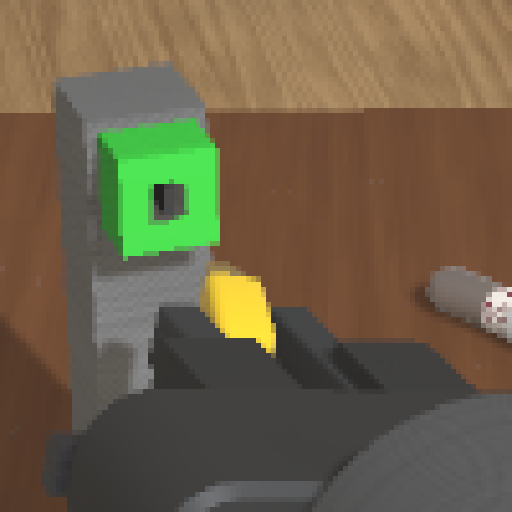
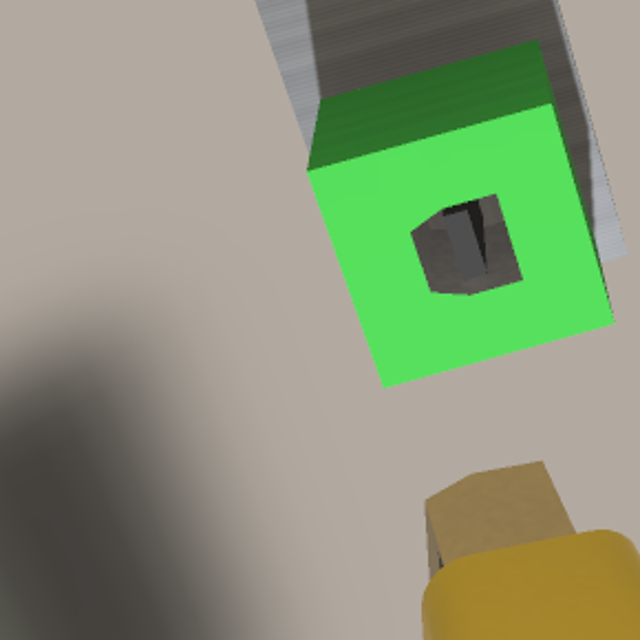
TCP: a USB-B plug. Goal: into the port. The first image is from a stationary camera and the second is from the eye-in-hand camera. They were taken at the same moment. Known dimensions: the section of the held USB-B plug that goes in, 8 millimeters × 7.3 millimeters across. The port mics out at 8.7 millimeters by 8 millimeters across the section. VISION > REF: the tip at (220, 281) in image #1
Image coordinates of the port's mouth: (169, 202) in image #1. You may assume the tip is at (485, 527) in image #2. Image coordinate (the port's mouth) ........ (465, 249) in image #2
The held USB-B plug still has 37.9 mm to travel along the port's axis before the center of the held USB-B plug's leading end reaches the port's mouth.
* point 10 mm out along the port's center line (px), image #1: (183, 221)
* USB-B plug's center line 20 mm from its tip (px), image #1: (232, 327)
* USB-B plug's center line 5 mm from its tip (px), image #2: (504, 577)
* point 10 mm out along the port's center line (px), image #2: (468, 309)
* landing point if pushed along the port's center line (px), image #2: (469, 238)
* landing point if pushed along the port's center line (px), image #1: (166, 207)

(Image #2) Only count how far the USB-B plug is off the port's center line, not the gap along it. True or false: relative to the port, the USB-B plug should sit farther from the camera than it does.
True

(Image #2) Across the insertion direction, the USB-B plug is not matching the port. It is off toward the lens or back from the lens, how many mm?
Toward the lens, 1.1 mm.

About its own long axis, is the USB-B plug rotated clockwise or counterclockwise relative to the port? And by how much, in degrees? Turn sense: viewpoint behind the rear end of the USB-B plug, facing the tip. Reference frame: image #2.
clockwise, 13°

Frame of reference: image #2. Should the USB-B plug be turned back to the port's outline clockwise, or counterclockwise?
counterclockwise

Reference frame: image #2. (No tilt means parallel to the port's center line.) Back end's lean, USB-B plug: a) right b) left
a

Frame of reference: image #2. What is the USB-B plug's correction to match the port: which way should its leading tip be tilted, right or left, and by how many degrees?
Right, 10 degrees
